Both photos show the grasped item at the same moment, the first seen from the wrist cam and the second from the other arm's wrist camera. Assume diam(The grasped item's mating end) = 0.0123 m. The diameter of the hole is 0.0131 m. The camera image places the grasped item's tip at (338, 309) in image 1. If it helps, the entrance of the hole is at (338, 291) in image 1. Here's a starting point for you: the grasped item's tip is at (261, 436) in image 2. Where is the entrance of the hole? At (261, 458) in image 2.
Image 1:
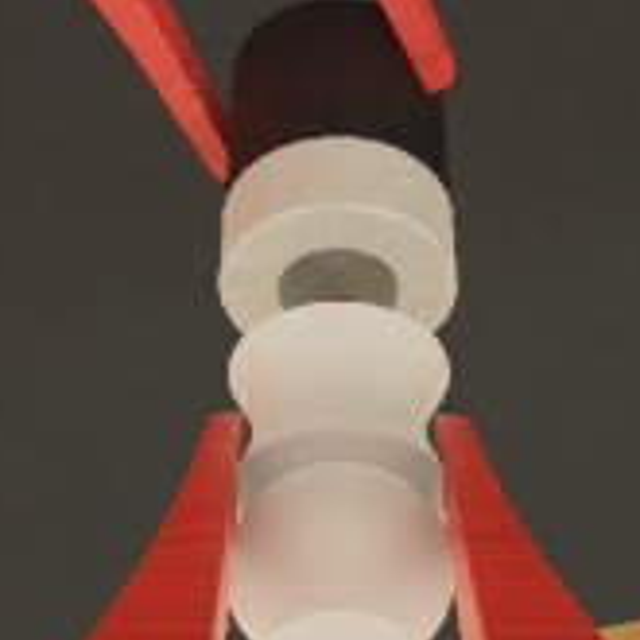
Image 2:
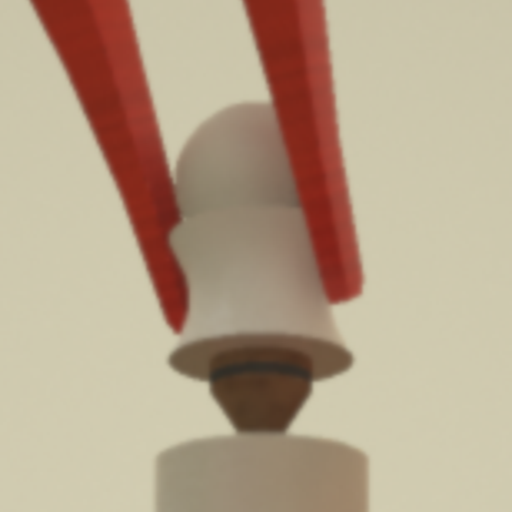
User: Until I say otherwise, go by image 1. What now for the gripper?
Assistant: It's lined up and straight, so push it straight in.
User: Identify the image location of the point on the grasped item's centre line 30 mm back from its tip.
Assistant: (339, 546)
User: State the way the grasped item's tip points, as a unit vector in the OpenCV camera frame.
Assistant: [0.01, -0.77, 0.63]
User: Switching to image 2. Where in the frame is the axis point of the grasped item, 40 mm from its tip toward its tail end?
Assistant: (259, 131)
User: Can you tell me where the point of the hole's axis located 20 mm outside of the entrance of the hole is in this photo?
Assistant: (261, 298)
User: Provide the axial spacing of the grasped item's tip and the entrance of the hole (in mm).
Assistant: 3 mm
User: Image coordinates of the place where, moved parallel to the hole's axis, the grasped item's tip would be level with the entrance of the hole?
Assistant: (261, 458)
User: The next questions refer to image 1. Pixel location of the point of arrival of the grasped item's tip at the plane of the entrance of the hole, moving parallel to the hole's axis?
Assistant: (338, 291)
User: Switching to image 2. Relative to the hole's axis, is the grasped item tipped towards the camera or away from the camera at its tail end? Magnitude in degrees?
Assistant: 0 deg
